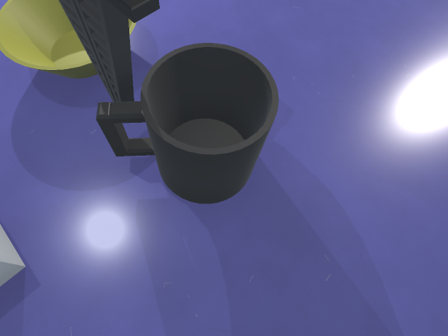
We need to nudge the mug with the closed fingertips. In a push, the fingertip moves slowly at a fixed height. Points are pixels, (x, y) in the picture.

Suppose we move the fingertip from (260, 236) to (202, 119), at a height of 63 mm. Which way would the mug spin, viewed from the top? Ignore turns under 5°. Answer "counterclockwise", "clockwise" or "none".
none
